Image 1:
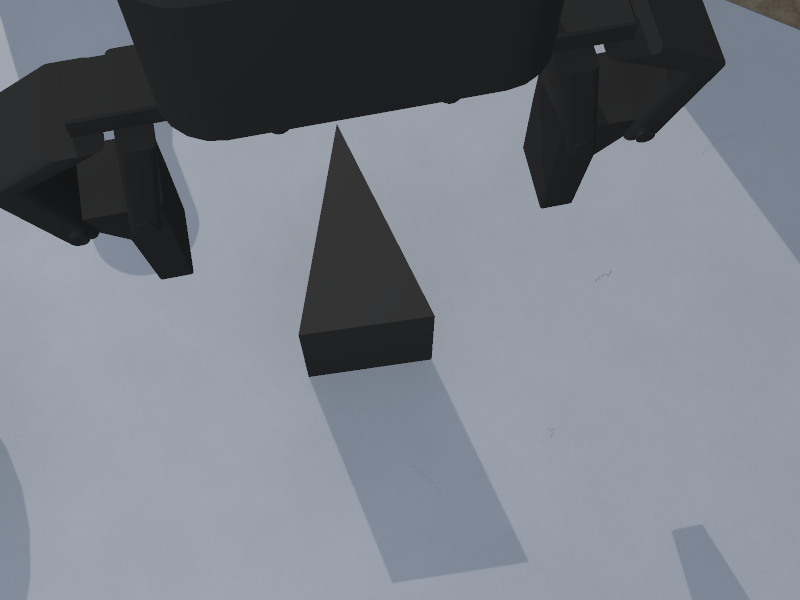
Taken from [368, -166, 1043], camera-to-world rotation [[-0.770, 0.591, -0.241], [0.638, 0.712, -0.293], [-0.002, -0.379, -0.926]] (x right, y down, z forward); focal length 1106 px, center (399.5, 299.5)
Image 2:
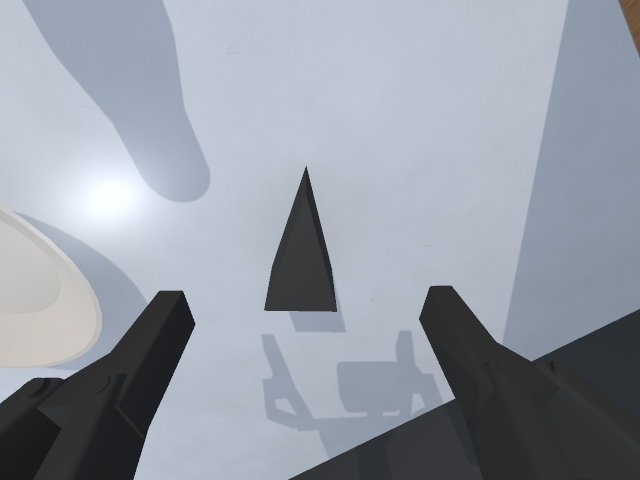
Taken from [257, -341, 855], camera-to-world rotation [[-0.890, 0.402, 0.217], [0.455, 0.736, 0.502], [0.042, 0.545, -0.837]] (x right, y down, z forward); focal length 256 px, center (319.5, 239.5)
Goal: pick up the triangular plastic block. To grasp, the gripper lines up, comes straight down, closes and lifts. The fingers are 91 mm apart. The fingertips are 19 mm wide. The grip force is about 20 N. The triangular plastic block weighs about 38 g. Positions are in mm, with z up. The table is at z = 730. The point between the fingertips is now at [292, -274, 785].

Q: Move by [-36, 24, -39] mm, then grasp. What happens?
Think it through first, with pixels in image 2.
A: Open fingertips: [303, 256] and [472, 254]
Their height above the table: 16 mm
Way in: a finger hits the triangular plastic block at [283, 264].
Answer: A finger hits the triangular plastic block on the way in.

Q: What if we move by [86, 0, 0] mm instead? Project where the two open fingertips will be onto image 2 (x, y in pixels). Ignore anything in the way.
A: [42, 373] and [244, 367]

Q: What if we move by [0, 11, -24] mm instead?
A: [225, 283] and [411, 280]
